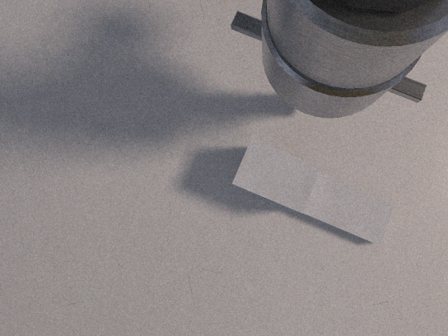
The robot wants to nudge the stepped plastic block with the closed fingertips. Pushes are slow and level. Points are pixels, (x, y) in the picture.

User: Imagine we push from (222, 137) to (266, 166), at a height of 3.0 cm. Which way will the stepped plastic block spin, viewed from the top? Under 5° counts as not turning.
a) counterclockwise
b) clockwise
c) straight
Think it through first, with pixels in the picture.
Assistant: In the picture, it goes mostly right.
The center of mass is at (295, 185).
The push's line passes through the center of mass.
Pushing right, through the center of mass, slides it with almost no turn.
Answer: c
